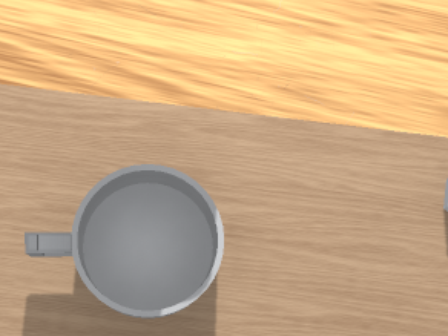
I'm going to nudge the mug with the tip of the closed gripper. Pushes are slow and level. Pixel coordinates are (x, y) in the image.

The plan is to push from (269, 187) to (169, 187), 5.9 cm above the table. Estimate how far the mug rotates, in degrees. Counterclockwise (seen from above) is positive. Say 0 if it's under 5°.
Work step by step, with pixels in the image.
In the image, it goes mostly left.
The center of mass is at (138, 245).
The push's line passes above the center of mass.
Pushing left, above the center of mass, turns it counterclockwise.
Answer: 19
